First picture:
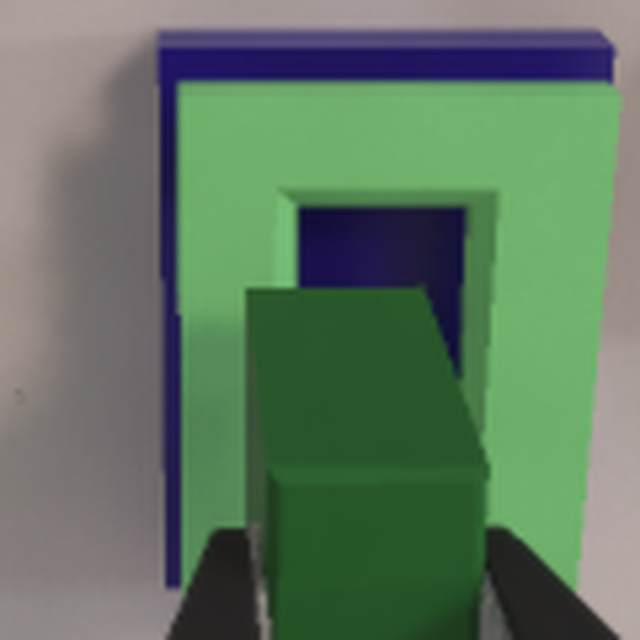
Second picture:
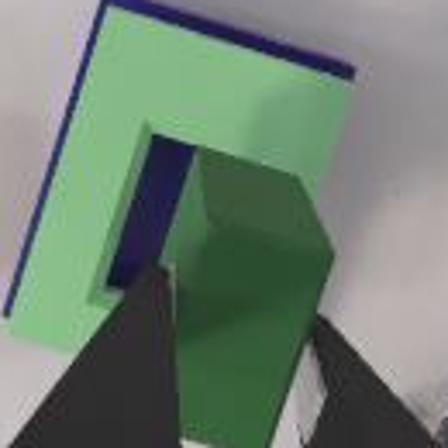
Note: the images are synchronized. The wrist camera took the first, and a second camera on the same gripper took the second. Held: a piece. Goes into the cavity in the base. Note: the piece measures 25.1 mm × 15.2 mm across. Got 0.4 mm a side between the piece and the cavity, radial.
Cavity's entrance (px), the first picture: (382, 347)
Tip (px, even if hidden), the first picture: (330, 419)
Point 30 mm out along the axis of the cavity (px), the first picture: (420, 480)
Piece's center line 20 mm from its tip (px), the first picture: (349, 515)
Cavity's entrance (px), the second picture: (177, 230)
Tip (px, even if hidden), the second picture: (221, 241)
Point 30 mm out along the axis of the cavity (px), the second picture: (178, 295)
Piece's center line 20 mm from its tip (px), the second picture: (227, 285)
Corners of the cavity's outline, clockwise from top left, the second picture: (153, 134), (253, 166), (201, 324), (101, 294)
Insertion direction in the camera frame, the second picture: [-0.03, -0.10, 0.99]
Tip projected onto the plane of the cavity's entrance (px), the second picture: (218, 222)
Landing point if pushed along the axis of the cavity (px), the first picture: (321, 378)

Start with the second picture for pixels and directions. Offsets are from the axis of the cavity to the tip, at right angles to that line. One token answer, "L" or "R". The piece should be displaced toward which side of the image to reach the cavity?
L

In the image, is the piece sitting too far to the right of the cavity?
Yes

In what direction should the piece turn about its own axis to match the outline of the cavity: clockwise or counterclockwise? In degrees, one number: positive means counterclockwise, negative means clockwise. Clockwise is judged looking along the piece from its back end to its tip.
0.0

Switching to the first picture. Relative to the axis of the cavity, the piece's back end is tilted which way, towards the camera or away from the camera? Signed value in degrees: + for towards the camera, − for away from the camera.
0.0

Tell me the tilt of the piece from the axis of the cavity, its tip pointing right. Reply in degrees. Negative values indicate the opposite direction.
0.0

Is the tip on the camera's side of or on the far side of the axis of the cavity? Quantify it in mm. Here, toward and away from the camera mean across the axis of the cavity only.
1.6 mm to the far side

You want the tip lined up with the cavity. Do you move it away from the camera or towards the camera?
Towards
